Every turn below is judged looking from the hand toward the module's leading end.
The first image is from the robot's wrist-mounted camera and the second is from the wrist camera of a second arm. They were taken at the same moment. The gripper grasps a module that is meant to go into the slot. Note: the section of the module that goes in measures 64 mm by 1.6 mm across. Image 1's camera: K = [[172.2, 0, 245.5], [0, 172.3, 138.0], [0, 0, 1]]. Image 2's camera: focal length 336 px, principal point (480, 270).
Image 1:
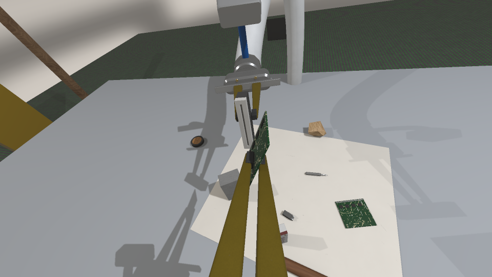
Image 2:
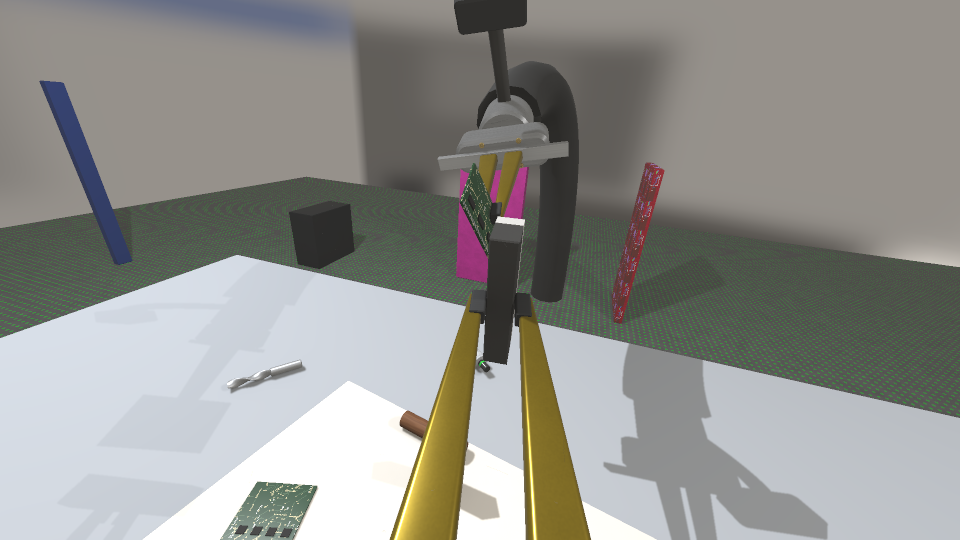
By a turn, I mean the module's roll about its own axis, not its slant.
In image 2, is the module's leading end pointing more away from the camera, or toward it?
toward
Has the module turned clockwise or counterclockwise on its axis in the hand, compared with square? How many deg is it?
14° clockwise
